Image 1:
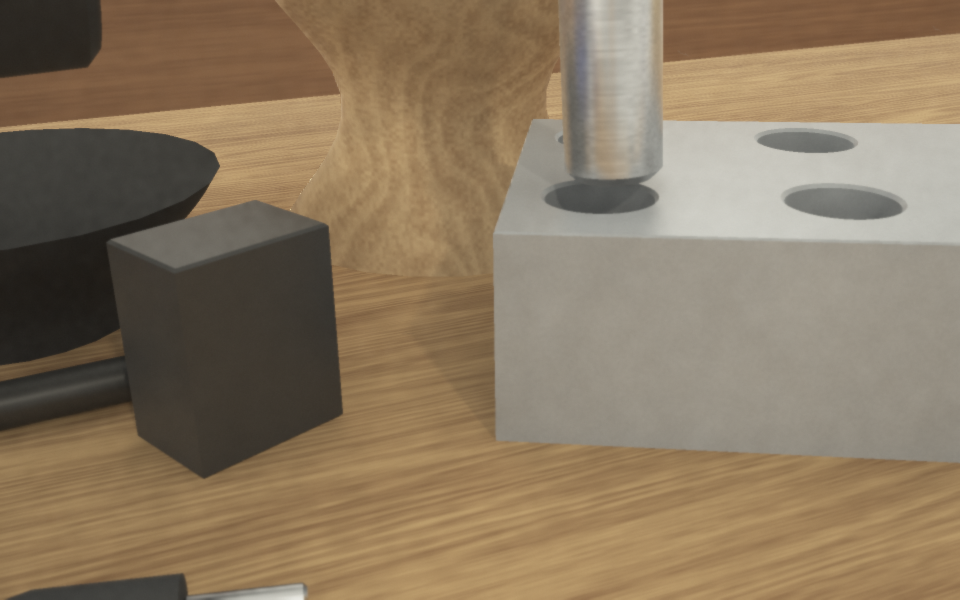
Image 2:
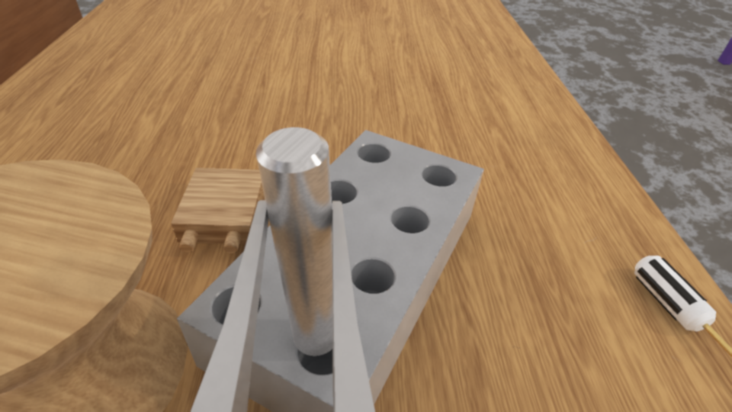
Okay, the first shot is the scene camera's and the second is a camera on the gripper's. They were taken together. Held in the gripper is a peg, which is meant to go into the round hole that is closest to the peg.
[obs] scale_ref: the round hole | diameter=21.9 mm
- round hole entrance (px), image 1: (599, 195)
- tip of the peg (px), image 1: (613, 175)
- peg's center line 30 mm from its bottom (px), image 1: (610, 23)
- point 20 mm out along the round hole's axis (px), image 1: (602, 95)
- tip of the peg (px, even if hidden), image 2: (316, 336)
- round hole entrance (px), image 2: (323, 349)
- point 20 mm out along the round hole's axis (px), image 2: (322, 323)
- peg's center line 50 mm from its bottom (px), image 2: (307, 264)
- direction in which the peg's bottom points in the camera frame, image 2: [-0.01, 0.72, 0.70]
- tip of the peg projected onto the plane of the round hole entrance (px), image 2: (316, 339)
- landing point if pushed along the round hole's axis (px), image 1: (613, 188)
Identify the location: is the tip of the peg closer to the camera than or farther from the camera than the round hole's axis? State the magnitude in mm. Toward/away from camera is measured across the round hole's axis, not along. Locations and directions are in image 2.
farther, 5 mm
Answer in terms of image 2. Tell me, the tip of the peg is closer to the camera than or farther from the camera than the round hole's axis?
farther
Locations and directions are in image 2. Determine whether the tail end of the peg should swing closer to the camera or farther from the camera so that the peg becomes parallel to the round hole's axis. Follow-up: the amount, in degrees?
farther, 2°
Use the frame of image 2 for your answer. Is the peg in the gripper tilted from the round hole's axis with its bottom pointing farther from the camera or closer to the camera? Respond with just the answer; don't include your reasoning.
farther
